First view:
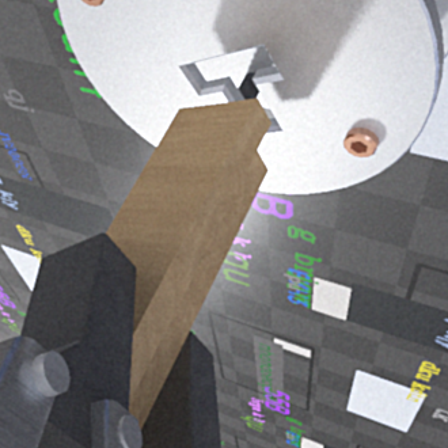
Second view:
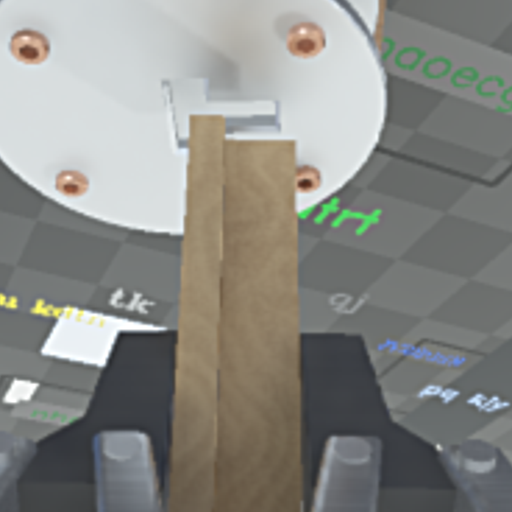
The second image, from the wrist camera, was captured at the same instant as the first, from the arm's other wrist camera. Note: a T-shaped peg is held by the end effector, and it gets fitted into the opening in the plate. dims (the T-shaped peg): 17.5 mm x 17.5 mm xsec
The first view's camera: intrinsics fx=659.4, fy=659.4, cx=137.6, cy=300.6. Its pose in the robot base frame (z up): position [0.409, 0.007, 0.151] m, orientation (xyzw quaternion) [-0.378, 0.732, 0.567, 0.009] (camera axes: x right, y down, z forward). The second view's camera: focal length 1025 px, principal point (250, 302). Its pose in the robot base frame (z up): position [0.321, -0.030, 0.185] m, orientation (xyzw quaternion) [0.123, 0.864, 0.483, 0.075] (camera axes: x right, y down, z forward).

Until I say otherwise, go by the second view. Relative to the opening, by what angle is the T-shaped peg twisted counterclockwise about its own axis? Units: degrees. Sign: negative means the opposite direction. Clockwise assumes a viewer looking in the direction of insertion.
-4
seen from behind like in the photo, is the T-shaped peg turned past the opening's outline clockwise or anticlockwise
clockwise
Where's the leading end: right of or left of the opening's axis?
right
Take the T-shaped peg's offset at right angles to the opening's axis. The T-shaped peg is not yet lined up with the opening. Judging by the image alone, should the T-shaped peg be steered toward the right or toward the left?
Toward the left
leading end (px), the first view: (237, 138)
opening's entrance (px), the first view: (243, 96)
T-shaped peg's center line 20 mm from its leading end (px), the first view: (193, 221)
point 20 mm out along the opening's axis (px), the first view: (200, 176)
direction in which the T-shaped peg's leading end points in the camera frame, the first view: [0.44, -0.82, 0.36]
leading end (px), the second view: (243, 150)
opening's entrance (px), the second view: (223, 118)
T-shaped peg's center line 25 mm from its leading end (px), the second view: (240, 275)
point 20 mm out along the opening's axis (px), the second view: (220, 211)
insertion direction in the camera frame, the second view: [0.01, -0.85, 0.52]
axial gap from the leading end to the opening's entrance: 7.4 mm
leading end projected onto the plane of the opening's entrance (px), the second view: (243, 117)
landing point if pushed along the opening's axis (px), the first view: (252, 110)
